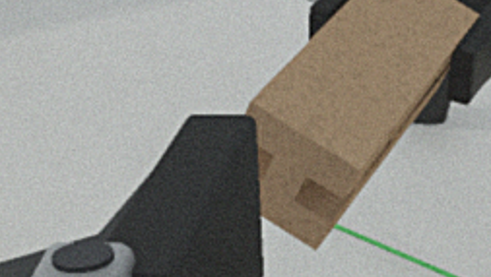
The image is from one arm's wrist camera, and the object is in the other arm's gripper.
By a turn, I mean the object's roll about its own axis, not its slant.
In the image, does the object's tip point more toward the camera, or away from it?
Toward

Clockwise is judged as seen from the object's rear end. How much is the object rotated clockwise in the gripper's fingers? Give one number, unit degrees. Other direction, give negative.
-19.7

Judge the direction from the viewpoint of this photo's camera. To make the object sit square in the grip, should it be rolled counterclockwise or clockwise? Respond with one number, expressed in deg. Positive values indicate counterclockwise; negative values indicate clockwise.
19.7
